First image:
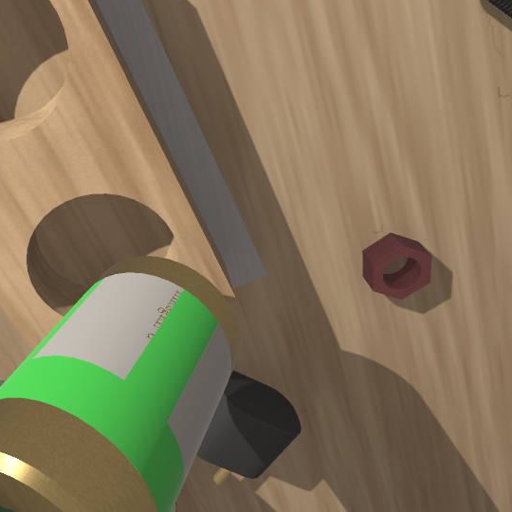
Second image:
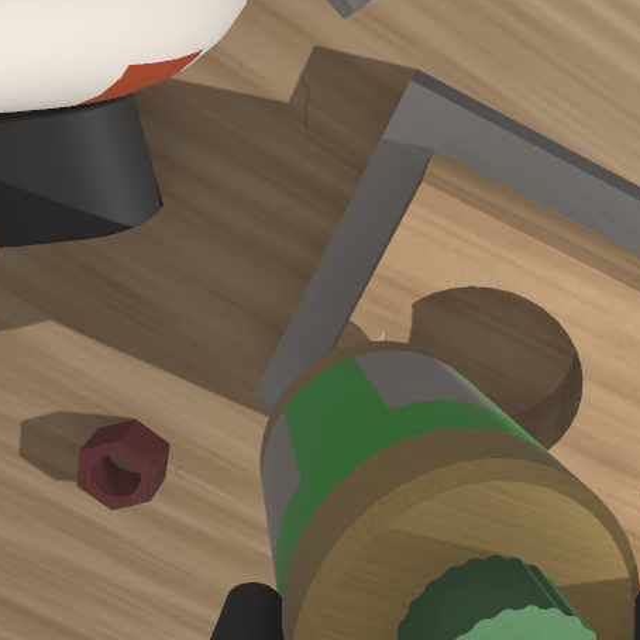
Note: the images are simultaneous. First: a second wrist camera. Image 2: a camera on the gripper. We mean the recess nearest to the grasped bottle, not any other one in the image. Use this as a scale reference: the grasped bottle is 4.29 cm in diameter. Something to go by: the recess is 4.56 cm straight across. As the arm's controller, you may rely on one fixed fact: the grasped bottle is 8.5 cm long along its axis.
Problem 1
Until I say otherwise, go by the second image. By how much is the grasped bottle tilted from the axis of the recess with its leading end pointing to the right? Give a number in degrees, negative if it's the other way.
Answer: -16
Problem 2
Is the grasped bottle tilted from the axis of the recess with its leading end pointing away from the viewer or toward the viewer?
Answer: away
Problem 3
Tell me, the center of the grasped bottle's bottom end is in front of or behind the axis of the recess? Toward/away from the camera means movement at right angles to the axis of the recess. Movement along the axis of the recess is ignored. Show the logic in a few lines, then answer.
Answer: The second image: leading end at [374, 447], recess at [475, 384]
The first image: leading end at [165, 321], recess at [102, 263]
Let g be the gap along the axis, d the offset away from the second image's camera, and s the offset to the right in the second image
s ≈ -17.7 mm
In the second image it looks 14.0 mm out along the axis: 0.52 g + 0.85 d + 0.08 s = 14.0
In the first image it looks 15.2 mm out along the axis: 0.5 g - 0.62 d - 0.6 s = 15.2
Solving: g = 18.0 mm, d = 7.1 mm
Final answer: behind
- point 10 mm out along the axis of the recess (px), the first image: [101, 281]
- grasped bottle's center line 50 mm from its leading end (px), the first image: [78, 453]
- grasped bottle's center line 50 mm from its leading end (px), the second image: [435, 558]
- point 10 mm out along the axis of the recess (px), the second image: [473, 409]
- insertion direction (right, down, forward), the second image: [0.00, -0.34, 0.94]
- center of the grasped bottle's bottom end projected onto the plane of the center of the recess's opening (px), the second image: [388, 398]
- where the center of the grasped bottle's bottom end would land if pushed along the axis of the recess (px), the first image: [160, 286]
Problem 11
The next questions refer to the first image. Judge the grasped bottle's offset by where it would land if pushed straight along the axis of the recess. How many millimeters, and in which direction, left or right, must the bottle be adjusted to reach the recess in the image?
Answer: 17.0 mm, left
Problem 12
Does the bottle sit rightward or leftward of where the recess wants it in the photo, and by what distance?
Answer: Rightward, 17.0 mm
